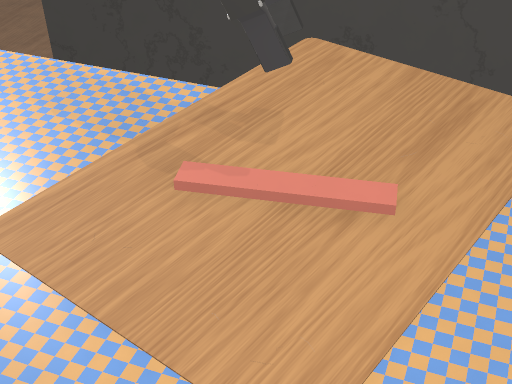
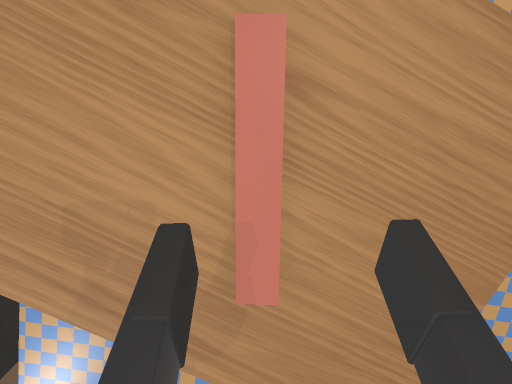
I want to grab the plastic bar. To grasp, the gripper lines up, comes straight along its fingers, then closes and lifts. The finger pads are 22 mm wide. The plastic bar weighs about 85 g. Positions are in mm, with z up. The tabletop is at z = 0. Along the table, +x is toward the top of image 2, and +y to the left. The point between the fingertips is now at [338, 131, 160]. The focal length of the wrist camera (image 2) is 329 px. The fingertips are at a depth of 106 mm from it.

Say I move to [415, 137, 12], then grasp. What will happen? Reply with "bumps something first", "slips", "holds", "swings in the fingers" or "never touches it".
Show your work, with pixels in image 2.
Open fingertips: [219, 66] and [304, 65]
Their height above the table: 12 mm
Way in: clear.
The fingers overlap it by 5 mm from their tips.
Width at the pads: 35 mm
Once gripped, the pads press on it head-on.
Weight: about 85 g
Center of mass: [258, 172]
The pads can hold that.
Answer: holds
